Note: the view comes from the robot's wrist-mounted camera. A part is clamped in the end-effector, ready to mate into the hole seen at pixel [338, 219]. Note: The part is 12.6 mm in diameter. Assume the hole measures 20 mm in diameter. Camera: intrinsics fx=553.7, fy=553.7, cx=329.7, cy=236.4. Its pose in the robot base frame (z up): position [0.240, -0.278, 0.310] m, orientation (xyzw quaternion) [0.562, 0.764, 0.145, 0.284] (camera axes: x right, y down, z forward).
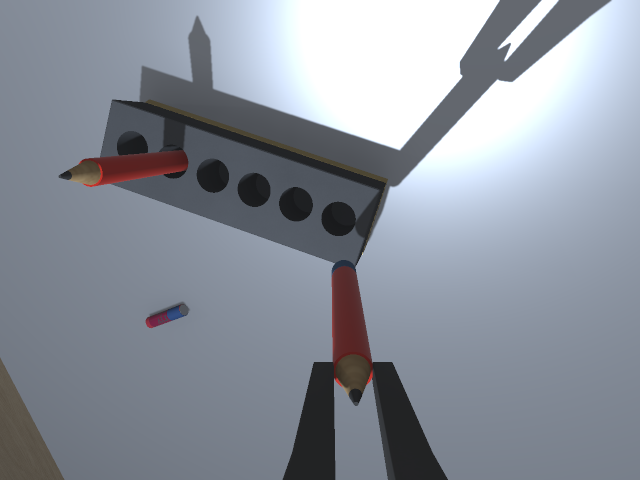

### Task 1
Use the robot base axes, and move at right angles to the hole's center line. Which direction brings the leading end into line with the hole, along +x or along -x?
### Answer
-x
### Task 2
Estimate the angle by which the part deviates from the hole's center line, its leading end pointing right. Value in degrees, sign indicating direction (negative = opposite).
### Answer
-10
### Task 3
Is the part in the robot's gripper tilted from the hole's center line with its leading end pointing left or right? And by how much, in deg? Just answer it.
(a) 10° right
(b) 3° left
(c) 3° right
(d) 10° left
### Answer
d
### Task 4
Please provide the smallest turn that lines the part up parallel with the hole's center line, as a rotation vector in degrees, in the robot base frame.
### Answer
[9, 3, 4]
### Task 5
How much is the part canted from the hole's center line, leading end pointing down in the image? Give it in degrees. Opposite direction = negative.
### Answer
0
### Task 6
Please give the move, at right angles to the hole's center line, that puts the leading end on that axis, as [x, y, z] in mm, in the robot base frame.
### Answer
[-17.1, -14.2, -7.4]
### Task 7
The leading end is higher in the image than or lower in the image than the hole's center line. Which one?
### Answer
lower
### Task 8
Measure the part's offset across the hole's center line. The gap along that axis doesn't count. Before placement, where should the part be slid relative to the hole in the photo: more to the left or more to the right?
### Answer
It should be slid more to the left.
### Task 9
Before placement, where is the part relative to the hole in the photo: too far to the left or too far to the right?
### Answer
It's too far to the right.
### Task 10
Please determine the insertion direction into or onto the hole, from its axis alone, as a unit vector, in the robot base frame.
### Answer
[0.40, 0.00, -0.92]
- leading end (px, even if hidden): [343, 271]
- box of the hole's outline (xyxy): [321, 201, 355, 236]
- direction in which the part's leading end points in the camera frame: [0.00, -0.20, 0.98]
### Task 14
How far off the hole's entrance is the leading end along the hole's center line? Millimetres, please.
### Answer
Hard to tell from nearly end-on: probably 14 to 47 mm. A side view would settle it.
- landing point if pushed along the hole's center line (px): [351, 257]
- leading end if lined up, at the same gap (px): [328, 229]
